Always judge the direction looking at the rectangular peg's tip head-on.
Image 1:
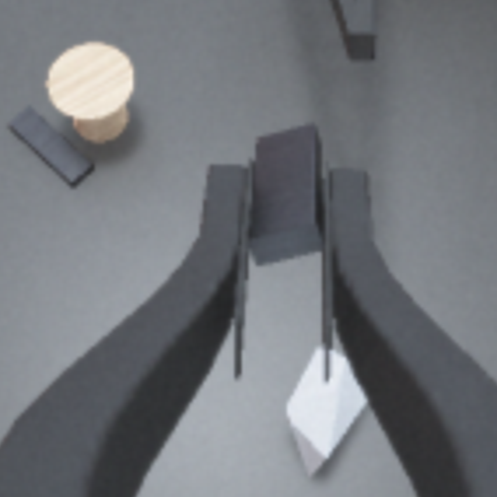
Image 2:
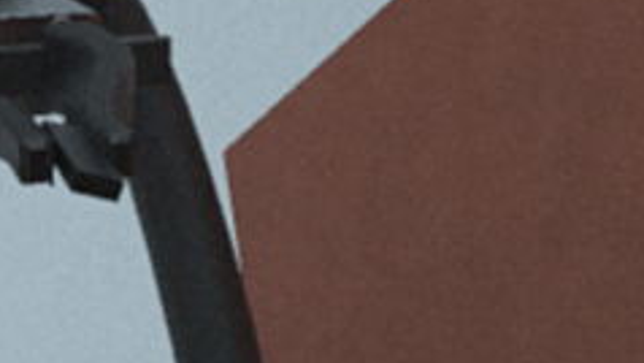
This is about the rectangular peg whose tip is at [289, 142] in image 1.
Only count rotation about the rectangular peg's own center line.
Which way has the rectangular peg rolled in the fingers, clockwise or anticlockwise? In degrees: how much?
18 degrees clockwise
